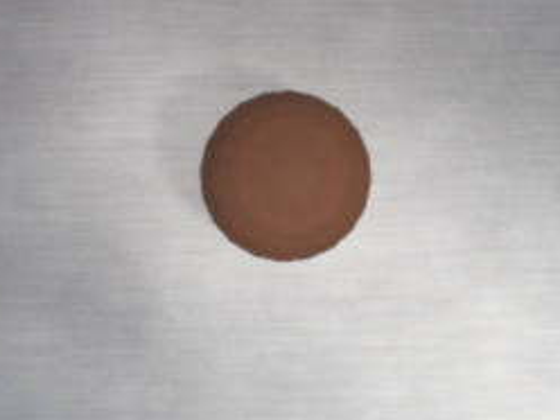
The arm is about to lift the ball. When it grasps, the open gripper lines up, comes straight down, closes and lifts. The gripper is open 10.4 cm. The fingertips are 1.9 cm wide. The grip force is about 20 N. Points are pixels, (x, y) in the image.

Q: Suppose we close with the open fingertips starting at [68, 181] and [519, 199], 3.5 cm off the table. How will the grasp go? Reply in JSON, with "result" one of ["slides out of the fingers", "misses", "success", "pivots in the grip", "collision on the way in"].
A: {"result": "slides out of the fingers"}
